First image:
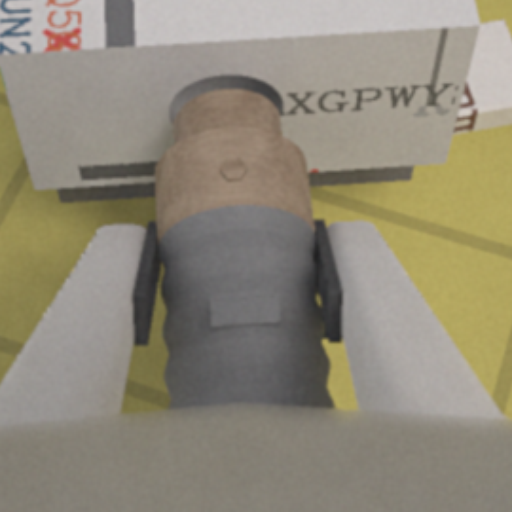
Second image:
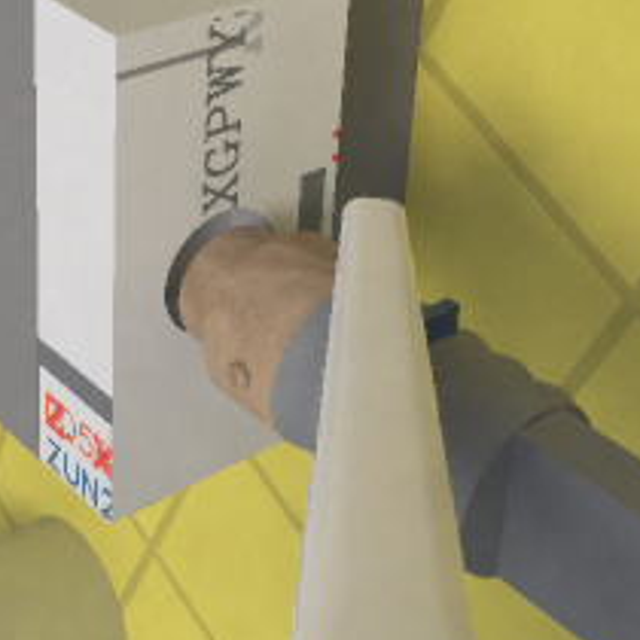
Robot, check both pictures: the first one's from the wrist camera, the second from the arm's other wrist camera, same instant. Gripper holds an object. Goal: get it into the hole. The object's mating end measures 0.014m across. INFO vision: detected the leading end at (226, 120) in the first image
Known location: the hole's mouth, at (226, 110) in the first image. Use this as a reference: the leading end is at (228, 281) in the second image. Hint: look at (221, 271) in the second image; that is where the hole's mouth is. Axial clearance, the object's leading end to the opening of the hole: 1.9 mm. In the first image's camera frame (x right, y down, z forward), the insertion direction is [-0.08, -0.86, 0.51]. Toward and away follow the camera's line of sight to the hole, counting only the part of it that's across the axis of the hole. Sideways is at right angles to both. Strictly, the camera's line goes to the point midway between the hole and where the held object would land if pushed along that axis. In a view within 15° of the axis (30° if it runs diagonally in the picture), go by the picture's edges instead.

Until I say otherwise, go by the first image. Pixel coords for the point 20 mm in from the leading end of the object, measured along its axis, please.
(237, 254)
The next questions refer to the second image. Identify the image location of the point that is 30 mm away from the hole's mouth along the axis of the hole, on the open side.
(411, 405)
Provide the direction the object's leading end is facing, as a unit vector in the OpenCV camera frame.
[-0.67, -0.37, 0.65]
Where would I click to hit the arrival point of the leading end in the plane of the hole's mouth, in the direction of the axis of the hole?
(217, 273)
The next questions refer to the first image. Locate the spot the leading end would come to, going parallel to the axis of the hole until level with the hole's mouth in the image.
(225, 108)
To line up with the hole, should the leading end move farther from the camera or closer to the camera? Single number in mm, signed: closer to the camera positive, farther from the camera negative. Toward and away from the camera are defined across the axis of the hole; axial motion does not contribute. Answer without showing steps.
-0.6
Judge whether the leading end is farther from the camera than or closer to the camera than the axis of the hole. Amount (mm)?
0.6 mm closer
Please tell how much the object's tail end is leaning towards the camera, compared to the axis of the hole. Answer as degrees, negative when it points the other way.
0
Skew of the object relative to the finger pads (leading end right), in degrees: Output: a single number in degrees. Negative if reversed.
-3
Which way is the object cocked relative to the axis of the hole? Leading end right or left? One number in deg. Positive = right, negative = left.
0
